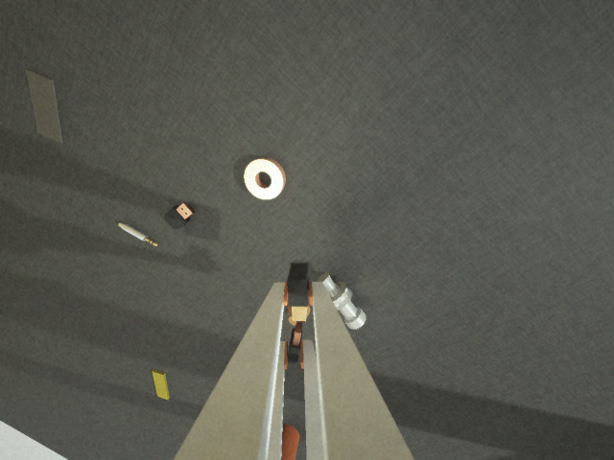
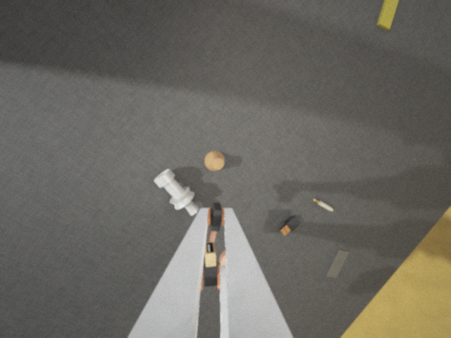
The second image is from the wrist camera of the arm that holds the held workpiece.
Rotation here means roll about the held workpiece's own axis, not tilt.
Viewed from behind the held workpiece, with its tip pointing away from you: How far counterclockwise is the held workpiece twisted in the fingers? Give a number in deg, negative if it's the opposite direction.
7
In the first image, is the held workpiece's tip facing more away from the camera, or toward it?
Toward
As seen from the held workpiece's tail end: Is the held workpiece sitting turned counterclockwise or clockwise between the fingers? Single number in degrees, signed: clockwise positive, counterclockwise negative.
-7
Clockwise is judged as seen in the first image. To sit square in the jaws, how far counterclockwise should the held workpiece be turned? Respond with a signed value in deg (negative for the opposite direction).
7
